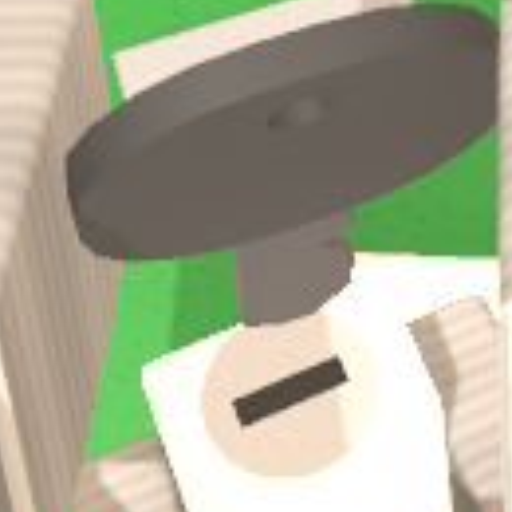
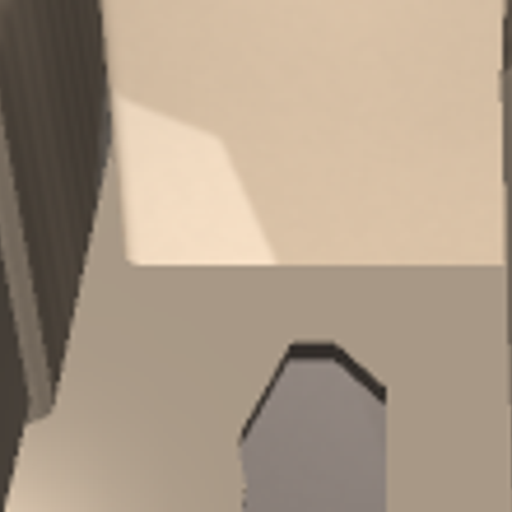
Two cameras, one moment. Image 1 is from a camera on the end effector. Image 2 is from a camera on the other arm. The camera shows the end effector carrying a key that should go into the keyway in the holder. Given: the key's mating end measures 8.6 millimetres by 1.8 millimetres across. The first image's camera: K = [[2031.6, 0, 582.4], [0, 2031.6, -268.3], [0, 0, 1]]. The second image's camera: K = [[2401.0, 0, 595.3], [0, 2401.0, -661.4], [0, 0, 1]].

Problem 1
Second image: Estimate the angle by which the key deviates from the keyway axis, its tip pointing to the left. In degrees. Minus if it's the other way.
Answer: -2
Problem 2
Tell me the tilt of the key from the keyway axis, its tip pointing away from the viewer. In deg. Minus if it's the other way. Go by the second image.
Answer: 13
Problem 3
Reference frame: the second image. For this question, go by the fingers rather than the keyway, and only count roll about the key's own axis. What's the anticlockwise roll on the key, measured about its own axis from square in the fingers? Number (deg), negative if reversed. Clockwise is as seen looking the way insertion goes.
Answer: 20
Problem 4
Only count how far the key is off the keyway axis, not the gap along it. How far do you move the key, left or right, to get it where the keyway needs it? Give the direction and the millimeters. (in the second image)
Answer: 2 mm right
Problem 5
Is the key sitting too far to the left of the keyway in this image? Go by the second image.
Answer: Yes
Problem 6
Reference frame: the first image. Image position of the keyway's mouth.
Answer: (290, 391)
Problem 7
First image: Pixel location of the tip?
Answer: (296, 307)
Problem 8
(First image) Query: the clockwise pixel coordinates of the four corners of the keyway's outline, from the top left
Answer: (231, 401), (338, 354), (349, 381), (241, 428)
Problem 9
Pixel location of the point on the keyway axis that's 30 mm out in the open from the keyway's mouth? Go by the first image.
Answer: (249, 206)
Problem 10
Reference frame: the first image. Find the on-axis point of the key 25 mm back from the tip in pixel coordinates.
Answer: (295, 209)
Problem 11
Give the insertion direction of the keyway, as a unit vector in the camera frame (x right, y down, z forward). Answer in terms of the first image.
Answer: [-0.01, 0.68, 0.74]
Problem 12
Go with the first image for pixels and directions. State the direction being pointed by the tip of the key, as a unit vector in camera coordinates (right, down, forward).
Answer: [-0.12, 0.50, 0.86]
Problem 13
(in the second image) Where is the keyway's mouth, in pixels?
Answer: (334, 169)
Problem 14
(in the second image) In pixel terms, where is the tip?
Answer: (311, 351)
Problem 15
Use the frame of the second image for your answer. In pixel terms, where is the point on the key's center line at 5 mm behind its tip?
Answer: (312, 430)
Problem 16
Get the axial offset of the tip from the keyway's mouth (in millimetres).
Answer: 13
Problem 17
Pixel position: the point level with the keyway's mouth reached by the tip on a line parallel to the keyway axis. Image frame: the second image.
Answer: (301, 170)
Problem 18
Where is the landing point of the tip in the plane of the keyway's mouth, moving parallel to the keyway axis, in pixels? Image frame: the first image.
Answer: (311, 382)
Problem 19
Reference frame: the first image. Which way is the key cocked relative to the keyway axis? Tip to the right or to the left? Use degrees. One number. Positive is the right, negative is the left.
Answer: -3
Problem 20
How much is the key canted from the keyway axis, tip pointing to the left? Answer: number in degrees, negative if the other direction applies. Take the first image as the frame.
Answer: 3
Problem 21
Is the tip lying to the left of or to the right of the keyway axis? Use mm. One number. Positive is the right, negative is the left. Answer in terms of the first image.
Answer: 2
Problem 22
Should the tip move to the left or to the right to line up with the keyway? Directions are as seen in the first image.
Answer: Left
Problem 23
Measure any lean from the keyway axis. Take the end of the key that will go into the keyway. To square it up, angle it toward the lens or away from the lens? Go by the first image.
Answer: Toward the lens
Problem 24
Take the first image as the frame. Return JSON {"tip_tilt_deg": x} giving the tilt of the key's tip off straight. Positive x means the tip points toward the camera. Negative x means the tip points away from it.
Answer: {"tip_tilt_deg": -13}
